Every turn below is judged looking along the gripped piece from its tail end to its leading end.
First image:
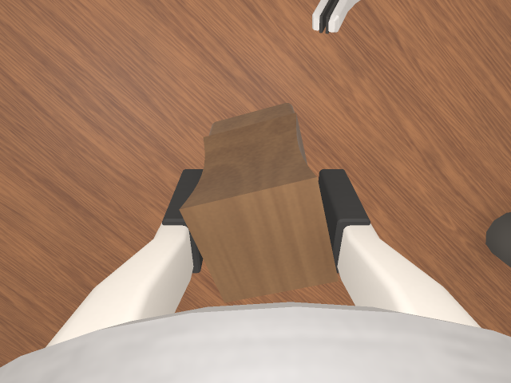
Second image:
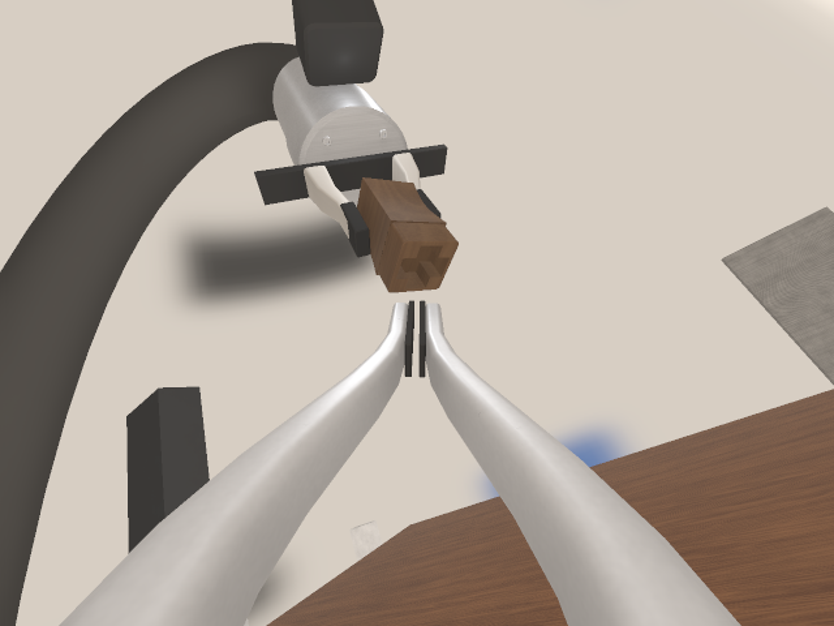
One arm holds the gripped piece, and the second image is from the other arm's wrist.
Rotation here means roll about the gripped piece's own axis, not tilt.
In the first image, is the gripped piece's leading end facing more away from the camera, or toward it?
away
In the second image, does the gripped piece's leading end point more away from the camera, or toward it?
toward
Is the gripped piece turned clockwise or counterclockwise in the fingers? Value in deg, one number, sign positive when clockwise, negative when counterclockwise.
-15
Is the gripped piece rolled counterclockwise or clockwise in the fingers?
counterclockwise
